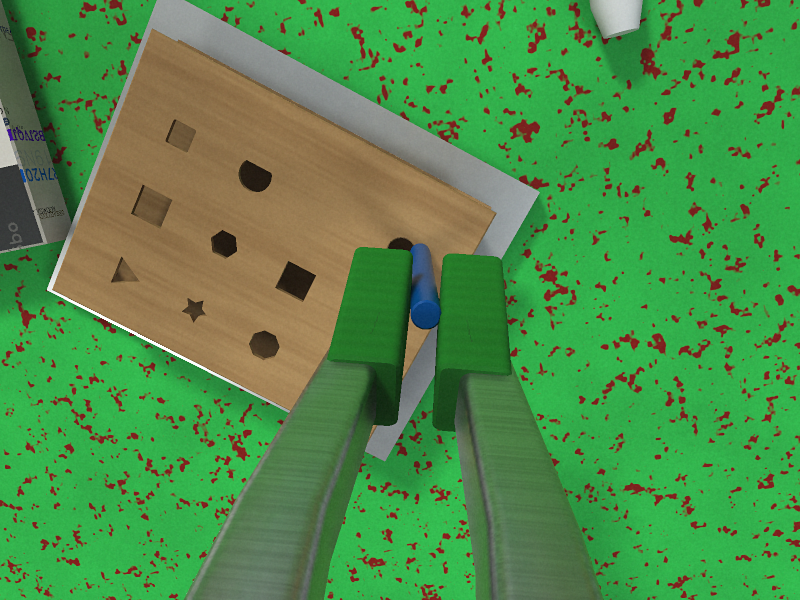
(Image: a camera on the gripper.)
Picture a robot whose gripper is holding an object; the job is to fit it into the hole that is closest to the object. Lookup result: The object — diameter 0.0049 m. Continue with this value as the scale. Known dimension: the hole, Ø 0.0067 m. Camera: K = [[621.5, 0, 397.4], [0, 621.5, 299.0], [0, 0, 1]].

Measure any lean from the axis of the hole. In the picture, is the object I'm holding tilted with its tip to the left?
Yes
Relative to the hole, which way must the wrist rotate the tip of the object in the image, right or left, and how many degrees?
Right, 3 degrees
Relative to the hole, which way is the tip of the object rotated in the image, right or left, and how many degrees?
Left, 3 degrees
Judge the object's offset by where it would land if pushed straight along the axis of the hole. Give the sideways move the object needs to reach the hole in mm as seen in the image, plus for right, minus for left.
-4.6 mm
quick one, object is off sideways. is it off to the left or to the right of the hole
to the right
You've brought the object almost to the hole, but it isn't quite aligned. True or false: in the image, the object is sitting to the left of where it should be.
False
